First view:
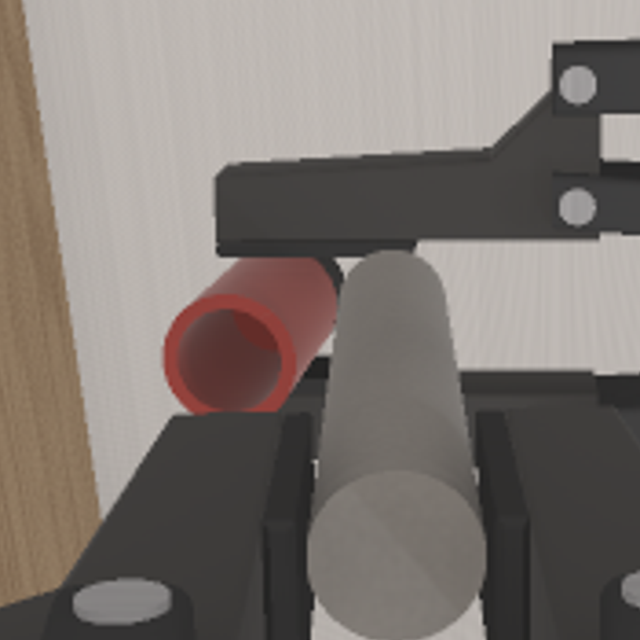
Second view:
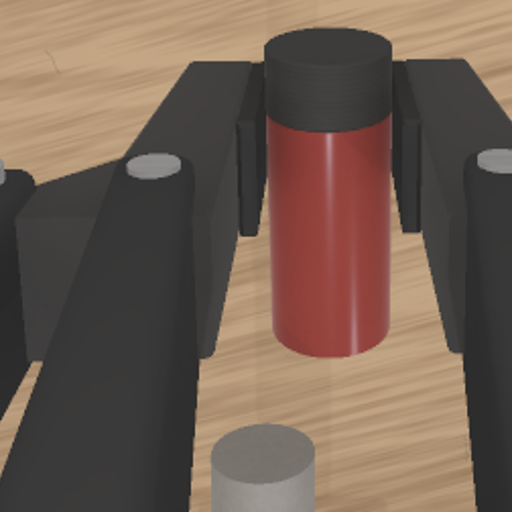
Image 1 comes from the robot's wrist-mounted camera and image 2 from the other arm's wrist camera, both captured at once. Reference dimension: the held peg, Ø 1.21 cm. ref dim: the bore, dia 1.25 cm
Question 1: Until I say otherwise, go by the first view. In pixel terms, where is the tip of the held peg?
[392, 302]

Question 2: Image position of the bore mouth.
[229, 361]

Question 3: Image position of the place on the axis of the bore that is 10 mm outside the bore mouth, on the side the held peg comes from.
[209, 383]

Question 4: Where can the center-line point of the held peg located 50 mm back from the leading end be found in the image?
[394, 421]

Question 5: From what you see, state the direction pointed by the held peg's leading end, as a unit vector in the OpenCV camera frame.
[-0.03, -0.23, 0.97]

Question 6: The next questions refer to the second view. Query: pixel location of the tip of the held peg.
[263, 452]

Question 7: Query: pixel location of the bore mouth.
[331, 322]

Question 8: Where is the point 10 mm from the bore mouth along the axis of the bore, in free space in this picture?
[331, 386]

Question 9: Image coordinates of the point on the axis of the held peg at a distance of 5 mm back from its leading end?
[263, 491]

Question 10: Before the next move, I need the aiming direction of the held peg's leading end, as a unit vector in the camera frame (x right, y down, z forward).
[0.01, -0.99, -0.15]

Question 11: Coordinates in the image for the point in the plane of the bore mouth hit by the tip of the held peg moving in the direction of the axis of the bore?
[262, 422]

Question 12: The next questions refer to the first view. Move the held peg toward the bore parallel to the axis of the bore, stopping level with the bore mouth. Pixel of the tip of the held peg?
[396, 295]

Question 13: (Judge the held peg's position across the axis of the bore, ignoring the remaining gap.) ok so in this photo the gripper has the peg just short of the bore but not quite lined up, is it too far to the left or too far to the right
too far to the right

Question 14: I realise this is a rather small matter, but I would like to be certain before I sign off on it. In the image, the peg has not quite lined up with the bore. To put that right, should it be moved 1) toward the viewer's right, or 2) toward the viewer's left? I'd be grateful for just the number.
2

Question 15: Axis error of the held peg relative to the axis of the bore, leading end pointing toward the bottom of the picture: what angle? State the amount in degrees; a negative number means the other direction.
0.8

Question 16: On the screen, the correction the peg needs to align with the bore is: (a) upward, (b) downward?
(b) downward

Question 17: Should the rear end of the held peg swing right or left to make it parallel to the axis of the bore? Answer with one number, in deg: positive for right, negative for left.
-7.5

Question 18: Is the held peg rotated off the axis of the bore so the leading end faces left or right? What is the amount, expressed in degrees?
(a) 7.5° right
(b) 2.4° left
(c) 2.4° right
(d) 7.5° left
d
